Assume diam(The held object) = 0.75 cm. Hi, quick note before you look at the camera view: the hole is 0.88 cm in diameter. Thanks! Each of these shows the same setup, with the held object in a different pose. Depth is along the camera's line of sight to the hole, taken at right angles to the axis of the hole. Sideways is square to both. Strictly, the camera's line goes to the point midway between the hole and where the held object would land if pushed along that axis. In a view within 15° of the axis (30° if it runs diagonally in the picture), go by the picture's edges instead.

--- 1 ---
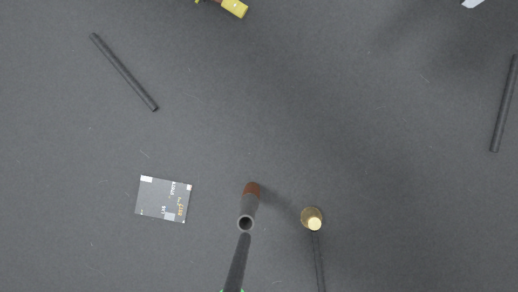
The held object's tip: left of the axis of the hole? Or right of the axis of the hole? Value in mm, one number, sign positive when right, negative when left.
1.5

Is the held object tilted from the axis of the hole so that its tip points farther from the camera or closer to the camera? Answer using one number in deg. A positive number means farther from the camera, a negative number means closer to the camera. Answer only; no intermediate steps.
0

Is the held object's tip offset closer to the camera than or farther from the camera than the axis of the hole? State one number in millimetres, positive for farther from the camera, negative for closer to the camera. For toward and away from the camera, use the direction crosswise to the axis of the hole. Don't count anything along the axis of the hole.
7.0
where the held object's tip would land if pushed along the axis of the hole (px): x=246, y=234
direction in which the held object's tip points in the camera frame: [0.05, -0.04, 1.00]
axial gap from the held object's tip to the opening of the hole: 7.1 mm

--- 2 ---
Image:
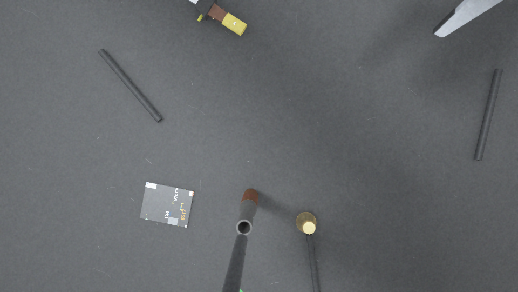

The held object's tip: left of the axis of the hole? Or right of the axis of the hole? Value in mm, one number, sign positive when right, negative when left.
0.0

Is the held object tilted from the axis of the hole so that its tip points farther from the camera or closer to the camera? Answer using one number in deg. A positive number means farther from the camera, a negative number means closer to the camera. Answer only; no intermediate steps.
0

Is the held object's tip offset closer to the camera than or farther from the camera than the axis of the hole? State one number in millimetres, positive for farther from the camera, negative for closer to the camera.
0.0
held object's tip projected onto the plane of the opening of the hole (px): x=244, y=227
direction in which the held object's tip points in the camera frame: [0.02, -0.03, 1.00]
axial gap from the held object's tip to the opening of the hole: 25.6 mm

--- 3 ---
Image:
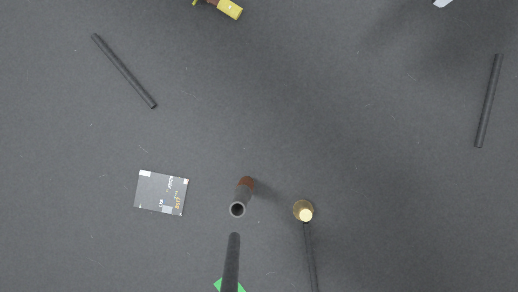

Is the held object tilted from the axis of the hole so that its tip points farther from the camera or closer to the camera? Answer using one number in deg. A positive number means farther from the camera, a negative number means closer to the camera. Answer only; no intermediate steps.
0

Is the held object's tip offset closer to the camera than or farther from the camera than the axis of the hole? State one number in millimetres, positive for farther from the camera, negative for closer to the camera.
12.4
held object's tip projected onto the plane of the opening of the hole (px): x=237, y=228
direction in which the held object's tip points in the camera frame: [-0.04, -0.04, 1.00]

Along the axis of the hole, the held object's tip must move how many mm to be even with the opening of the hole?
Hard to tell from nearly end-on: probably 10 to 32 mm. A side view would settle it.

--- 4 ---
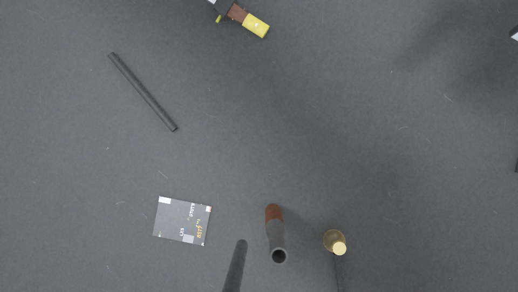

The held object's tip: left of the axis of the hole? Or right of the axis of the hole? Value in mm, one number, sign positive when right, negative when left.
-23.2

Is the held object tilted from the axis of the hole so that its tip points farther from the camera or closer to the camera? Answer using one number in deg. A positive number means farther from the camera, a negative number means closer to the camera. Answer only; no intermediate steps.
3

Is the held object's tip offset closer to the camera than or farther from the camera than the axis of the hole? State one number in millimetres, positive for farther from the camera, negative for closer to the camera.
-6.4
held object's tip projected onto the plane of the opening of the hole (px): x=241, y=245
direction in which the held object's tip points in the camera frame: [0.02, 0.02, 1.00]
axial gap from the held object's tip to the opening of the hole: 0.3 mm

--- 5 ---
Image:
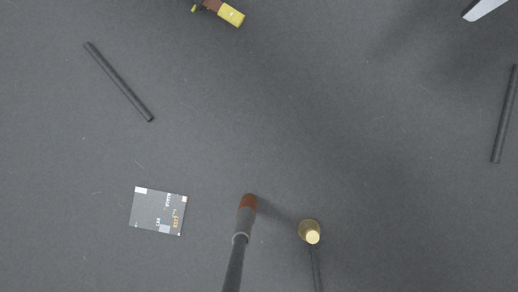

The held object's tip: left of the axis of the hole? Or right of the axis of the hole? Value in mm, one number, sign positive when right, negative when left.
-0.1

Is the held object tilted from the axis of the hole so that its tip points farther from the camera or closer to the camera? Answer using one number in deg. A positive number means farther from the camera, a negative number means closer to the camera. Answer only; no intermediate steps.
0

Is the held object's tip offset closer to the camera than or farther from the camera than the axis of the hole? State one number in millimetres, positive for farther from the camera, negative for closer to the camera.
-0.6
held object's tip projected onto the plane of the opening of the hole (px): x=240, y=239
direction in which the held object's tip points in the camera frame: [0.01, -0.02, 1.00]
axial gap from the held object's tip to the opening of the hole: 0.2 mm

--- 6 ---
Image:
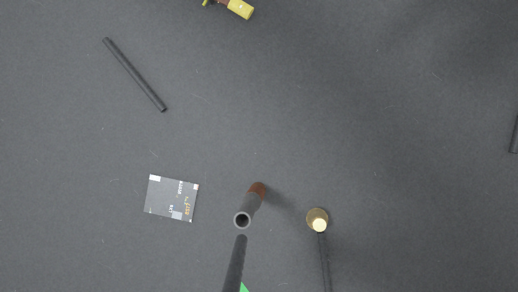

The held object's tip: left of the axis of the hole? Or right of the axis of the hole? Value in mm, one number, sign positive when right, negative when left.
4.9

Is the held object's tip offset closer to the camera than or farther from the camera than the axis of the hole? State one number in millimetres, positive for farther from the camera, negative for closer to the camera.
9.2
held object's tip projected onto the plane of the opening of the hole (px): x=242, y=236
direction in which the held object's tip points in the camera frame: [0.02, -0.03, 1.00]
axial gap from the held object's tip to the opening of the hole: 6.5 mm

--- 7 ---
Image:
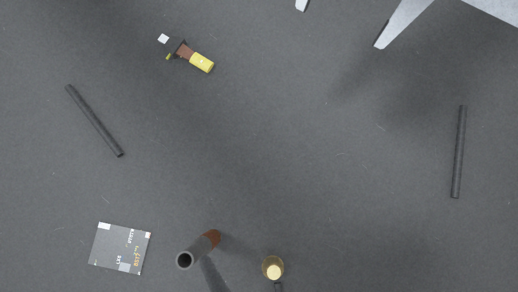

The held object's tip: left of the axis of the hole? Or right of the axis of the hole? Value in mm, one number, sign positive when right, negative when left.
12.9

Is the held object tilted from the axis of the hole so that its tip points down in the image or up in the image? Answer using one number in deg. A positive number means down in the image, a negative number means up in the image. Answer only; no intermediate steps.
-1

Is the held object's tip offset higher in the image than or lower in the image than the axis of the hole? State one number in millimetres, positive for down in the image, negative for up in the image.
0.5
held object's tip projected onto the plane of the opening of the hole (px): x=205, y=261
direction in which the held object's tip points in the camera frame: [-0.28, 0.15, 0.95]
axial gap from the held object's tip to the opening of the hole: 1.2 mm

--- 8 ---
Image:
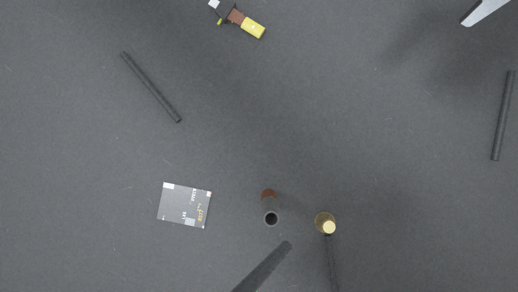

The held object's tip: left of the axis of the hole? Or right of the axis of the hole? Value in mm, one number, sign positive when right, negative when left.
8.2

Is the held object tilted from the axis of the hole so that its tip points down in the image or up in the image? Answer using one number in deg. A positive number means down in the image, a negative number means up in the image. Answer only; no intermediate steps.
-1

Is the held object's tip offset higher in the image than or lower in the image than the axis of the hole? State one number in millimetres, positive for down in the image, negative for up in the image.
10.5
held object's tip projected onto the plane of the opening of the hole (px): x=282, y=234
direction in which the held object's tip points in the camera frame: [0.37, 0.01, 0.93]

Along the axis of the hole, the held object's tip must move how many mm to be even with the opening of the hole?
Hard to tell from nearly end-on: probably 20 to 43 mm. A side view would settle it.
